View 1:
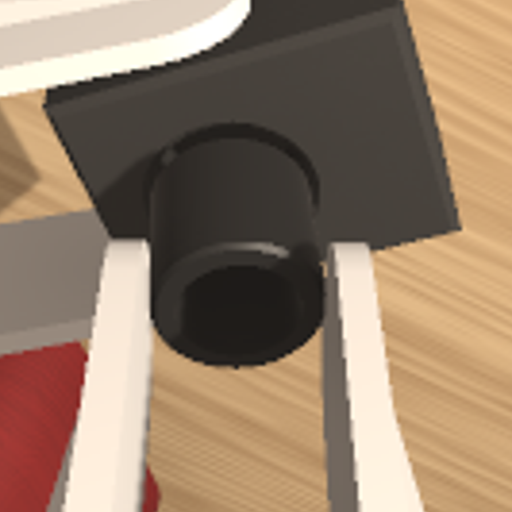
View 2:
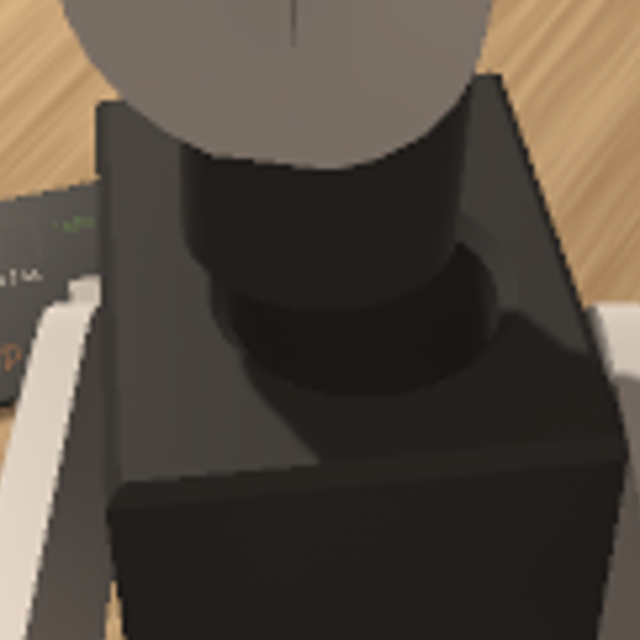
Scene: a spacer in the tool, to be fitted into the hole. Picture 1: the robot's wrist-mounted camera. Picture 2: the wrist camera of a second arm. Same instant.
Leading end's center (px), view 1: x=230, y=203
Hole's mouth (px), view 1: x=231, y=195
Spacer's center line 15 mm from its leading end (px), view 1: x=237, y=293
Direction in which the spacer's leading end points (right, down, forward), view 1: [-0.04, -0.64, 0.76]
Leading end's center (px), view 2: x=319, y=221
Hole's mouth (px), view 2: x=363, y=285
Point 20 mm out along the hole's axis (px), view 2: x=368, y=43
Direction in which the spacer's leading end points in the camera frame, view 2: [-0.04, 0.79, 0.61]
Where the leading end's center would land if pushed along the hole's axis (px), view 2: x=320, y=279
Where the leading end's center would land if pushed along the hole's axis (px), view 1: x=230, y=175
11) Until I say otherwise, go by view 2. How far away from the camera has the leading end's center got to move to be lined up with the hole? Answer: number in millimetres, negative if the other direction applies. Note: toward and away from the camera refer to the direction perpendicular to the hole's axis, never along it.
-0.6
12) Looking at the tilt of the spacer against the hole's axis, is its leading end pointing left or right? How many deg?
Left, 2°
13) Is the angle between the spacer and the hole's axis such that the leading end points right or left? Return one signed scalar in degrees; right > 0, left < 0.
-2
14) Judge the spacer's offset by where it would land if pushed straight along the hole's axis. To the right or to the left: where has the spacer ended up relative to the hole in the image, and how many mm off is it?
To the left, 3.0 mm
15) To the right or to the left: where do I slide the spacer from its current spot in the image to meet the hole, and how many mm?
To the right, 3.0 mm
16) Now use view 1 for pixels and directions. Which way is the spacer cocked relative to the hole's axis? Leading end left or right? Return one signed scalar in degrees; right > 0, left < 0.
-4
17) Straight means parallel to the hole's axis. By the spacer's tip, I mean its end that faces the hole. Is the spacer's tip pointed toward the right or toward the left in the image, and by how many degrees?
Toward the left, 4°
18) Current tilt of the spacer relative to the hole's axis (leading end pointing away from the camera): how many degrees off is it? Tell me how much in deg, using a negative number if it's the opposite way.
-1
